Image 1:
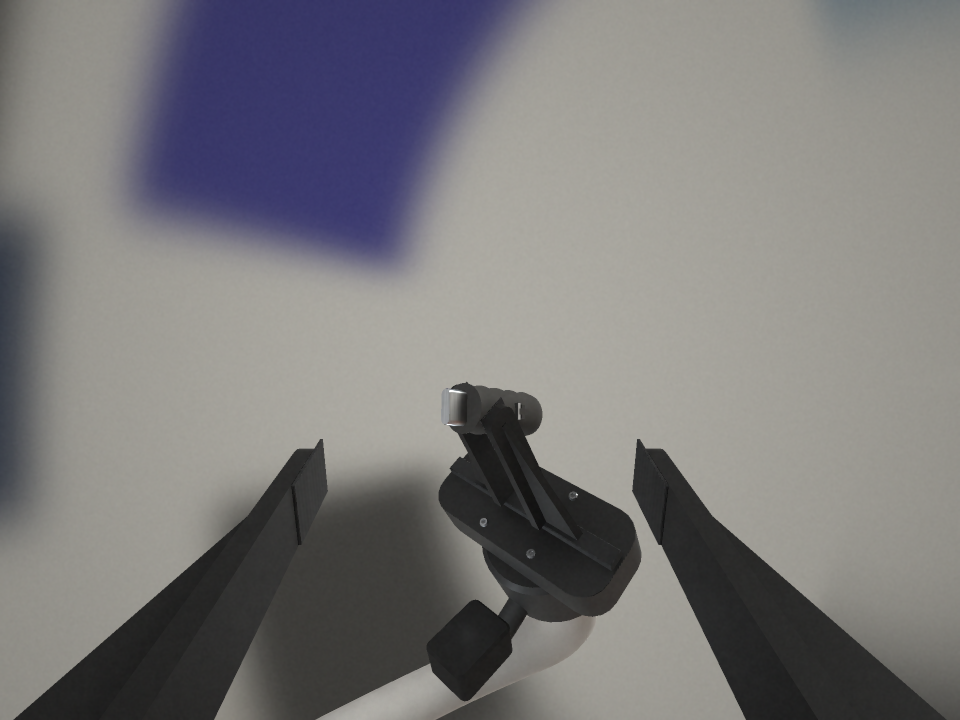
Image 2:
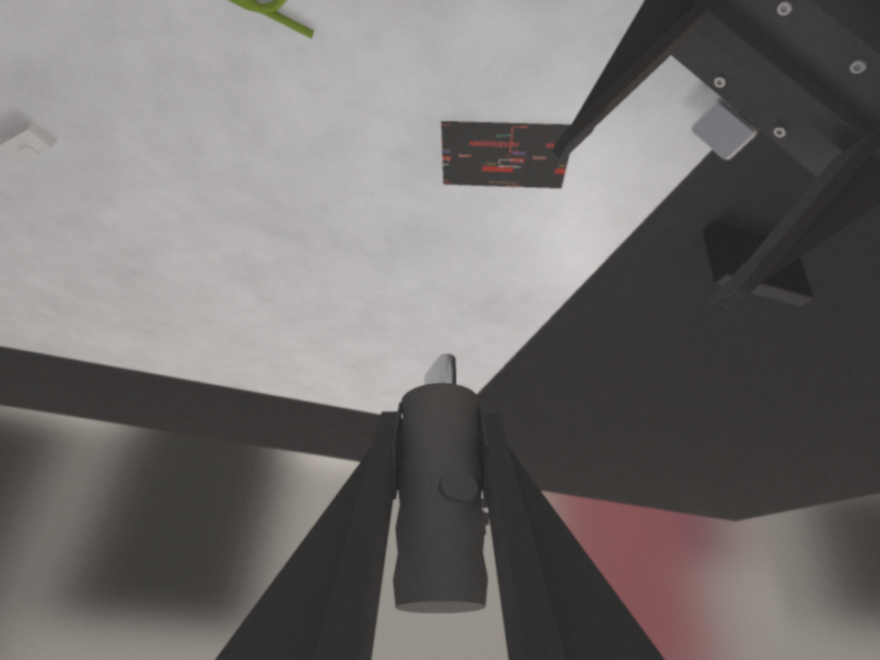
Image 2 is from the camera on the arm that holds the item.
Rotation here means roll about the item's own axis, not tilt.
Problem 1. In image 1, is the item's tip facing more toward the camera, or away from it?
Toward
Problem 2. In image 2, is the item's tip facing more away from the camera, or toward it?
Away
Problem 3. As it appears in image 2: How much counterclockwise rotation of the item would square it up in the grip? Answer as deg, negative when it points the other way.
23
